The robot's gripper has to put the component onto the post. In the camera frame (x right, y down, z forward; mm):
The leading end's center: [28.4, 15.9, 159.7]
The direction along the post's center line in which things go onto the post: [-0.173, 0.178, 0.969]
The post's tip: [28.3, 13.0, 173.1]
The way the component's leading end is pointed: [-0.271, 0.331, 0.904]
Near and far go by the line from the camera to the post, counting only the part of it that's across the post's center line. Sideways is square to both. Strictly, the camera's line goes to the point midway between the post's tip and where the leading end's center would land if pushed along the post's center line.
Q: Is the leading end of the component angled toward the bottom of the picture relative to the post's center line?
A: Yes
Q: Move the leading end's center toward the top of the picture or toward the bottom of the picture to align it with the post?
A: Up
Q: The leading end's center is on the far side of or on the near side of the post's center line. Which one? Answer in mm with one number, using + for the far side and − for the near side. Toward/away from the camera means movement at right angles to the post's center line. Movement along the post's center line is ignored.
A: -3.5
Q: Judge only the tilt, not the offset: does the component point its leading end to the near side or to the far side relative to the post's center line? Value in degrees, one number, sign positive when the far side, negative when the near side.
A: -8
